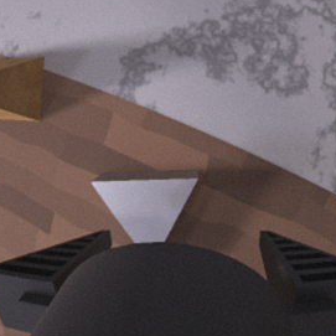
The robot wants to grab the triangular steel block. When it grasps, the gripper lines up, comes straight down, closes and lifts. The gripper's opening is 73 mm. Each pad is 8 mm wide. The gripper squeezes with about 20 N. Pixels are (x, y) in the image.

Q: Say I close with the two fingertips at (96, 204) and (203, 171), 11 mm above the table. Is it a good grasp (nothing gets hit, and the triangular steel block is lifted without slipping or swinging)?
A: Yes.
